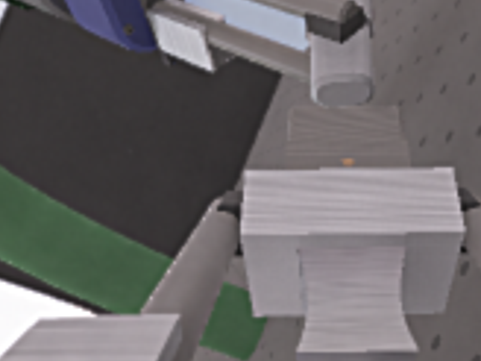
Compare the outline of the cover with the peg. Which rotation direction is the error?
Clockwise
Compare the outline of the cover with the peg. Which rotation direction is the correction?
Counterclockwise
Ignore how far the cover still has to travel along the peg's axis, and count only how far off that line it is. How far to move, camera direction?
7.8 mm away from the camera.
